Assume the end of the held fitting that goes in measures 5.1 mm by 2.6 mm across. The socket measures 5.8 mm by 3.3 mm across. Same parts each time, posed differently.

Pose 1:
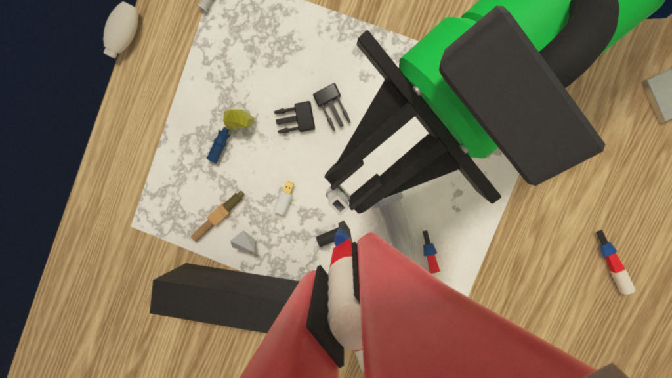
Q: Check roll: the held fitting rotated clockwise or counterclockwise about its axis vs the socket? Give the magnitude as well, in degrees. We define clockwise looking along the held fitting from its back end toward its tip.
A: Clockwise, 10 degrees
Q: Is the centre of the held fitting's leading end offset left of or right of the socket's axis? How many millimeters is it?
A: Right, 2 mm
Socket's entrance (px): [338, 205]
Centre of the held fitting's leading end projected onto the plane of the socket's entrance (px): [342, 207]
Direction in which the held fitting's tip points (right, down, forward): [-0.02, -0.25, 0.97]
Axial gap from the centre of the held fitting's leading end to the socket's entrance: 26 mm

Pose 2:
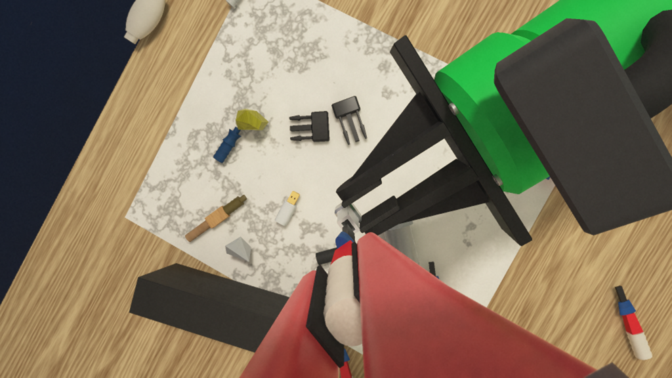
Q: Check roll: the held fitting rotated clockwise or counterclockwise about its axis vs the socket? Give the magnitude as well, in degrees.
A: 0 degrees
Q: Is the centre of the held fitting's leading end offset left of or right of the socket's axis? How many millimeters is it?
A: 0 mm
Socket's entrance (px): [348, 226]
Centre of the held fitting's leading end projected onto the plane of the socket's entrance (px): [348, 226]
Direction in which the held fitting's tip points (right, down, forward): [0.02, -0.20, 0.98]
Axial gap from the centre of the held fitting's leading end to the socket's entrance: 5 mm

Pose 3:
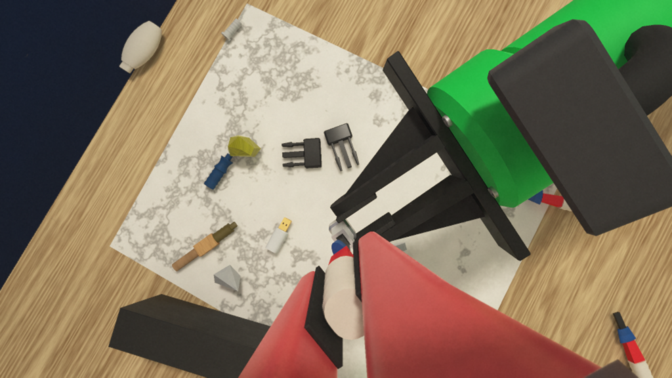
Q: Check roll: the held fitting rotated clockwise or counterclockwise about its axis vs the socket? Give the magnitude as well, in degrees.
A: 0 degrees
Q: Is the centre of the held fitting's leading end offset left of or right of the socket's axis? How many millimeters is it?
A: 0 mm
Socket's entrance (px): [343, 241]
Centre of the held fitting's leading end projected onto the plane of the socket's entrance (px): [343, 241]
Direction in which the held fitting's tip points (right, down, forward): [-0.01, -0.10, 0.99]
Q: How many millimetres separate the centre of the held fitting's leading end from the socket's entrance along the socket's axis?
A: Can't tell exactly from nearly end-on: roughly 0 to 2 mm. A look from the side would help.

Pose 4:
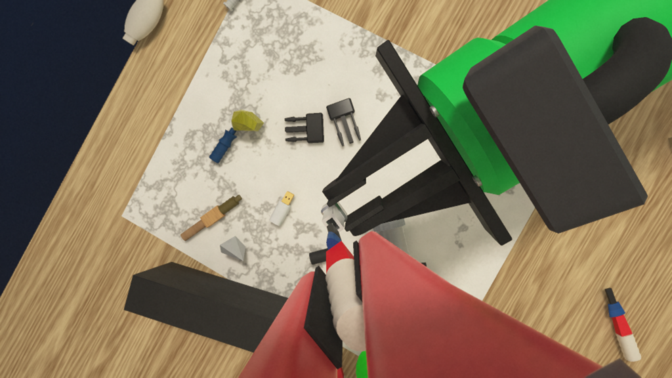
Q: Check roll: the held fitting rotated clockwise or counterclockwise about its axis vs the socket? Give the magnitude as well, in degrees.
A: 0 degrees
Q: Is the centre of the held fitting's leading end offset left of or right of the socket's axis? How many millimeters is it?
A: 0 mm
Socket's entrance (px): [332, 224]
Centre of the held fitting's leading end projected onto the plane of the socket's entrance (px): [333, 222]
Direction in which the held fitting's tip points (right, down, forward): [-0.12, -0.24, 0.96]
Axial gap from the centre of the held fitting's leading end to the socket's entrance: 10 mm

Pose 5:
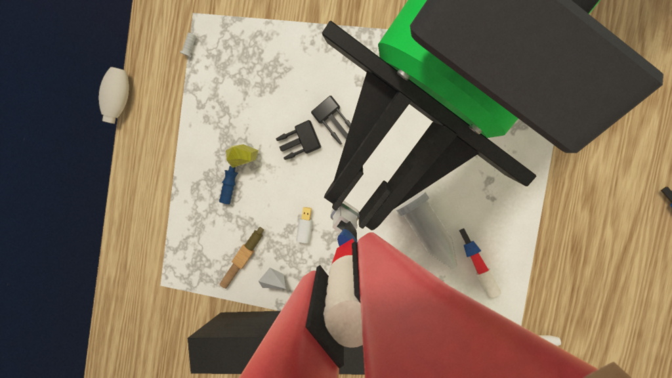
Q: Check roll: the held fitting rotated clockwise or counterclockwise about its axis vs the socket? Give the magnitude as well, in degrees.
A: Clockwise, 22 degrees
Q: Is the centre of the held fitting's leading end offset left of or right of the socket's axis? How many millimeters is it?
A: Right, 2 mm
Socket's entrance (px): [344, 227]
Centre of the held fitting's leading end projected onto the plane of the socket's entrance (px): [350, 227]
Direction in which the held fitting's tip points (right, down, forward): [0.03, -0.23, 0.97]
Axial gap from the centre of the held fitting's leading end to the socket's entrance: 0 mm

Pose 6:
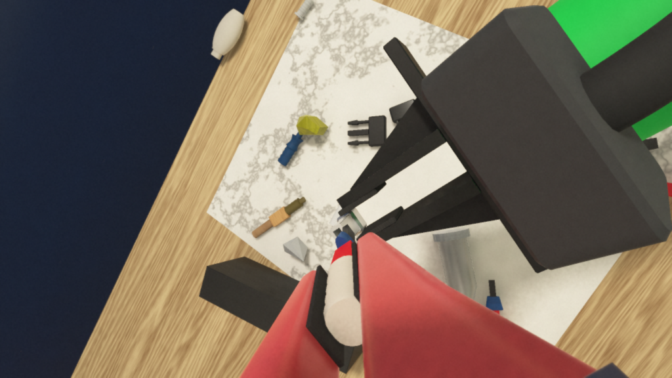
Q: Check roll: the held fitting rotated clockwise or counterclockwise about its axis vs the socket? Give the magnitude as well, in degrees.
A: Clockwise, 1 degree
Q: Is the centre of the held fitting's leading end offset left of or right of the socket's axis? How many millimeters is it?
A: Right, 4 mm
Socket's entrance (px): [339, 235]
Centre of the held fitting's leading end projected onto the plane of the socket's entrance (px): [349, 229]
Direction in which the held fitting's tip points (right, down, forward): [0.02, -0.20, 0.98]
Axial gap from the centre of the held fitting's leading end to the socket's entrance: 1 mm

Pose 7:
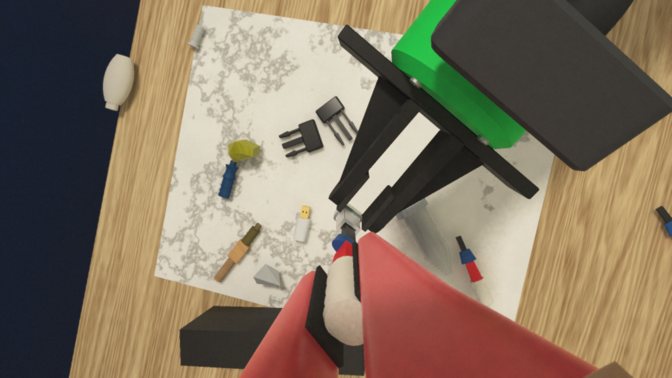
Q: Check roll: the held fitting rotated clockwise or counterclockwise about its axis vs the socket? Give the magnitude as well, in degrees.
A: 0 degrees
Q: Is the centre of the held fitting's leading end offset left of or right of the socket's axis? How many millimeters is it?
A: 0 mm
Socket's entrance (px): [348, 229]
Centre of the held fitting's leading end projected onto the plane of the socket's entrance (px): [348, 229]
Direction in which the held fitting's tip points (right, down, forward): [0.01, -0.20, 0.98]
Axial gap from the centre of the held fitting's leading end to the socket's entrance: 1 mm

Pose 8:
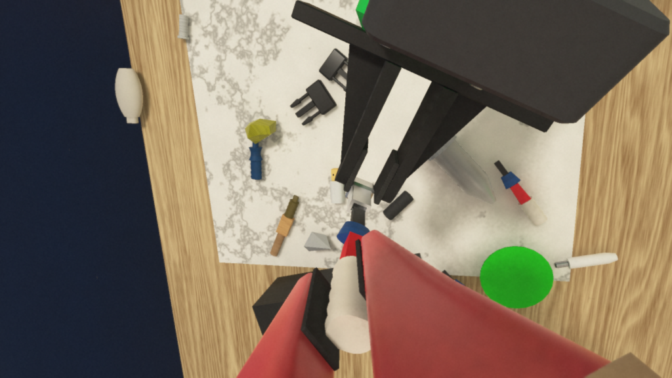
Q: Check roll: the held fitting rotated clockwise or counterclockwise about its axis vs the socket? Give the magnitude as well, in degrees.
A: 0 degrees
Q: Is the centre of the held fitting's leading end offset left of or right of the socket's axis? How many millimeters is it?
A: 0 mm
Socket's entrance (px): [358, 208]
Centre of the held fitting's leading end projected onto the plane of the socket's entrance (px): [358, 208]
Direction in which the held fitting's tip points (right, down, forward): [0.07, -0.37, 0.92]
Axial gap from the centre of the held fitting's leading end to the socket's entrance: 2 mm
